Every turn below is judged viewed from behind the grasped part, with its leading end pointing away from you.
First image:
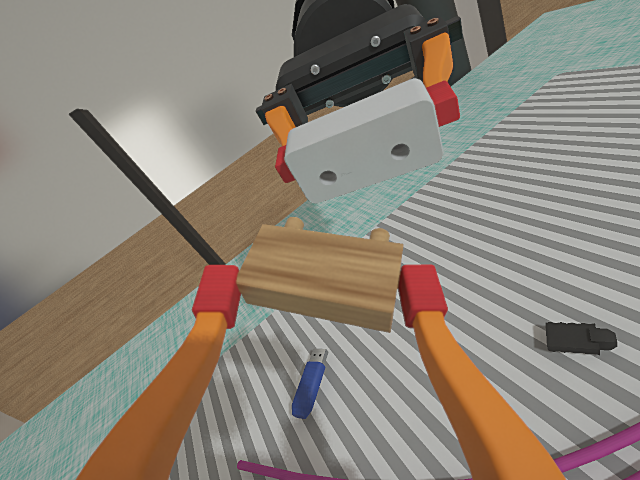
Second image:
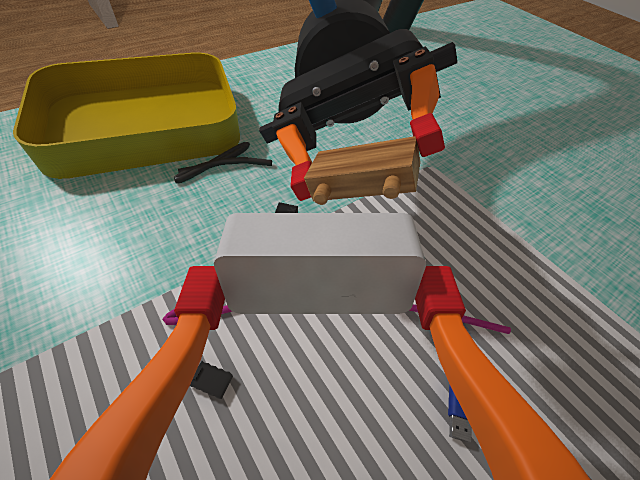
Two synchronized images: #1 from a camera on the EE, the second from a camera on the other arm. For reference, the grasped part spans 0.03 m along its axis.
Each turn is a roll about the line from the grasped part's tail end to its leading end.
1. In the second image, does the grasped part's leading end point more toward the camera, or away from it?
toward

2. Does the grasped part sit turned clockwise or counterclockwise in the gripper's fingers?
counterclockwise

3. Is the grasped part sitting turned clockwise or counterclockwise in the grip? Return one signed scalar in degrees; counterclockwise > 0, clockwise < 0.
6
